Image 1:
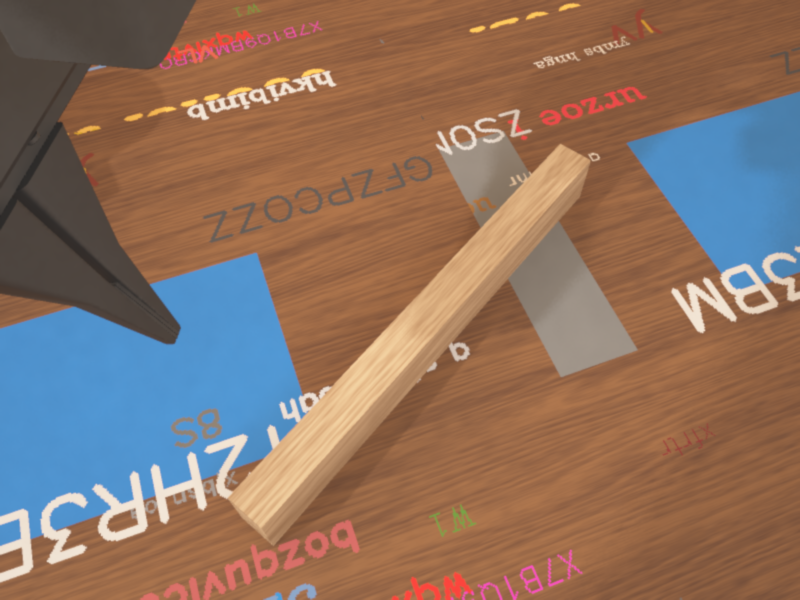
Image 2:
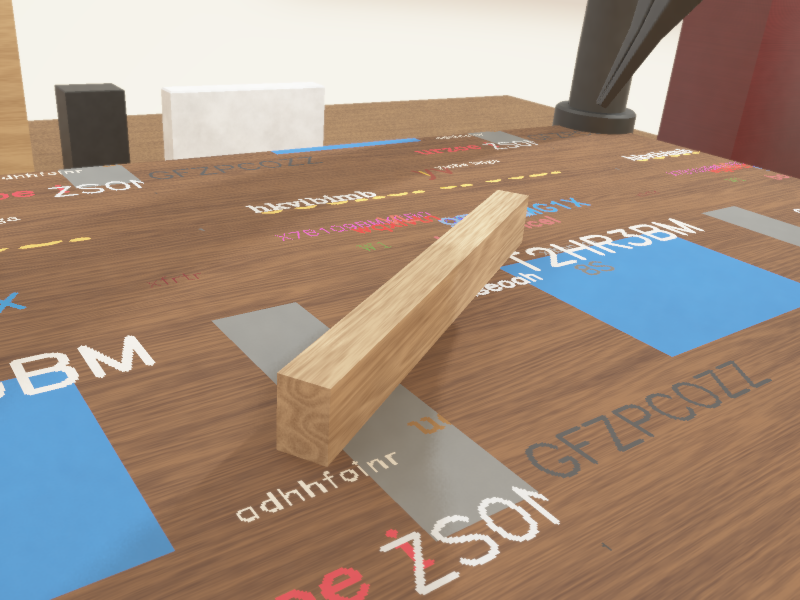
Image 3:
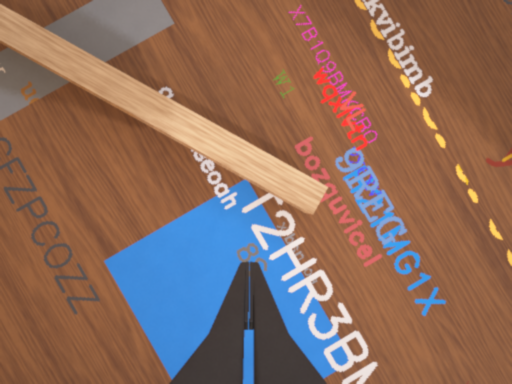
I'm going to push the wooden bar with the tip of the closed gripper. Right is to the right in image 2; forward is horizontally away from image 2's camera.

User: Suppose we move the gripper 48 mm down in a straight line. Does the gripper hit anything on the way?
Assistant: No.
